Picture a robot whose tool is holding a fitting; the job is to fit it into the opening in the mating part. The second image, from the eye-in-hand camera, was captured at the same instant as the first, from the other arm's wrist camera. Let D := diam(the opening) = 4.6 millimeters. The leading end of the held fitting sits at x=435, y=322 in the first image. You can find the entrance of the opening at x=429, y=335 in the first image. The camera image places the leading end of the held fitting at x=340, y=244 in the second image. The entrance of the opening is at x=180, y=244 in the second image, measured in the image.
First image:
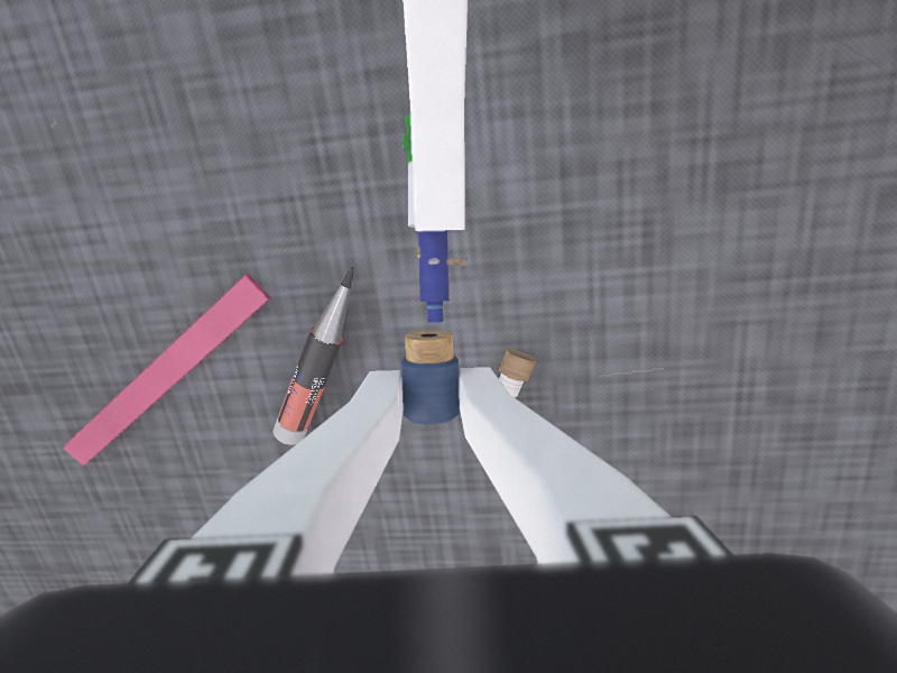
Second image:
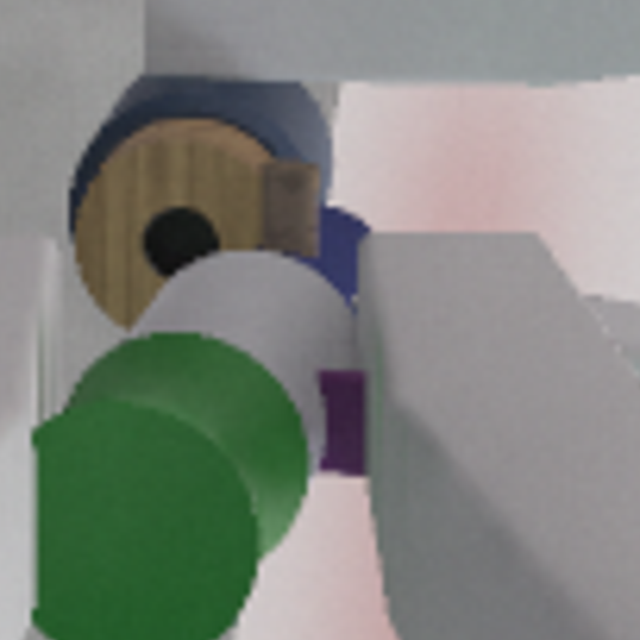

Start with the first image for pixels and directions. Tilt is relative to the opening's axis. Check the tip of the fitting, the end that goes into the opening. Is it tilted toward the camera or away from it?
Toward the camera
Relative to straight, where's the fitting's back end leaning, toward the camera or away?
It's leaning away from the camera.
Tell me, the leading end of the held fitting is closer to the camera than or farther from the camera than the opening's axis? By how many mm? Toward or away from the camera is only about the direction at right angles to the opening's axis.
Closer, 11 mm
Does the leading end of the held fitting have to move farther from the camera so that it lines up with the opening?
Yes
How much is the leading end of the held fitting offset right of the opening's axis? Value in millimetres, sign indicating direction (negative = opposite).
2
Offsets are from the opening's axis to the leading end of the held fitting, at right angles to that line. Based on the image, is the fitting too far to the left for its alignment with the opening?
No
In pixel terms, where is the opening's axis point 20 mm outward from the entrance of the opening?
x=426, y=264
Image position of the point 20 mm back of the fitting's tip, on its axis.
x=433, y=245
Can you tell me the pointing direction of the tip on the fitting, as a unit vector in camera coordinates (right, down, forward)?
[0.03, 1.00, 0.09]
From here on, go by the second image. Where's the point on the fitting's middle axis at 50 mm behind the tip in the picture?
x=133, y=523
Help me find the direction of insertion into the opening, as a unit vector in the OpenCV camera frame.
[0.07, -0.18, 0.98]
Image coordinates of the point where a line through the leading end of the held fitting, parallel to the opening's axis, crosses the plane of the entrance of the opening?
x=346, y=220
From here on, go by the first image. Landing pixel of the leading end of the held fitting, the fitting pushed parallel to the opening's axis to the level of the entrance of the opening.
x=436, y=343
